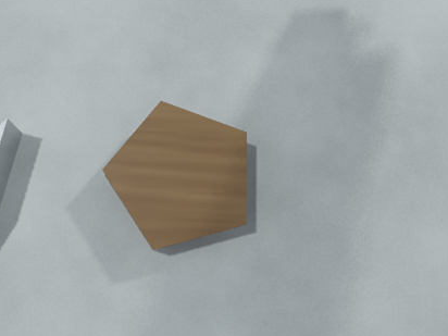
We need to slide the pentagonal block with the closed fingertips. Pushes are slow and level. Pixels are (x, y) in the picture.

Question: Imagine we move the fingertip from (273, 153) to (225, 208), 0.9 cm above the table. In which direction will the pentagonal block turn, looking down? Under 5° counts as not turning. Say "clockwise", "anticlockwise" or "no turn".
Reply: clockwise
